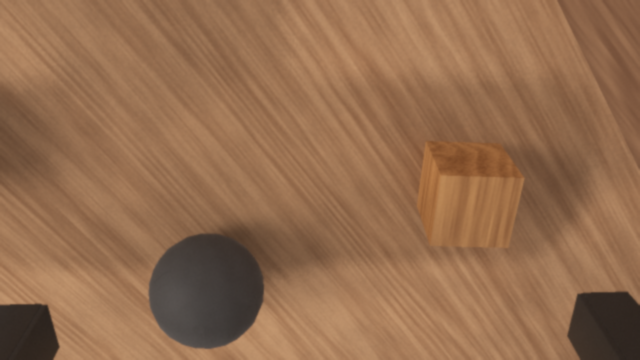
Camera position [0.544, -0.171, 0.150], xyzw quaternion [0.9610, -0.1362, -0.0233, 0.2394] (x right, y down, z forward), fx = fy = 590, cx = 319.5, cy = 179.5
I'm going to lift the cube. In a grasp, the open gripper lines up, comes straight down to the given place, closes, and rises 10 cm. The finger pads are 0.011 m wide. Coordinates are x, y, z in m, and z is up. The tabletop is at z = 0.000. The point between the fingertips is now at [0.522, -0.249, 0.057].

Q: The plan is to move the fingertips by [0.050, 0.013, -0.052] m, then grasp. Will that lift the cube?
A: No.

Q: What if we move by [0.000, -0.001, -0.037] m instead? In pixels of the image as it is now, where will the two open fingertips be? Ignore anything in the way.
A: [111, 231] and [515, 223]
